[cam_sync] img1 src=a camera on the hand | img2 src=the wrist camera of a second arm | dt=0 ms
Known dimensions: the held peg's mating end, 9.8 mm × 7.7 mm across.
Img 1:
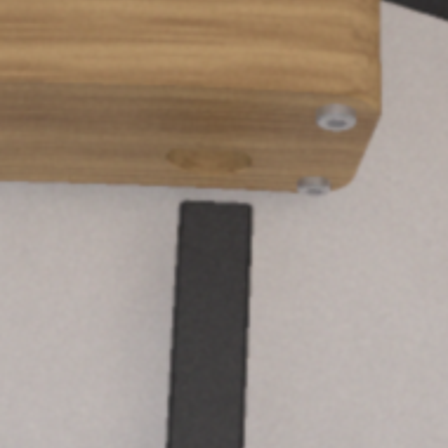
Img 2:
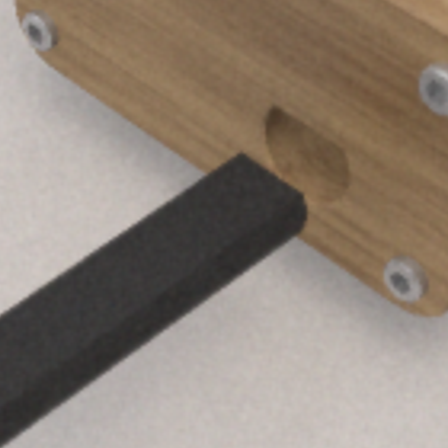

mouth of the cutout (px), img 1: (209, 160)
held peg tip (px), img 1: (216, 208)
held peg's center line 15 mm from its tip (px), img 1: (210, 320)
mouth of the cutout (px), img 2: (304, 155)
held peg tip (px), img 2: (269, 193)
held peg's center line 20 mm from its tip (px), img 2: (122, 296)
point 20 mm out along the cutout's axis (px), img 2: (162, 255)
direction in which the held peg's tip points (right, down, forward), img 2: [0.73, -0.52, 0.45]
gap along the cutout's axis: 6.5 mm
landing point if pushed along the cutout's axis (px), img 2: (314, 161)
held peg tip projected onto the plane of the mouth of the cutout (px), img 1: (218, 161)
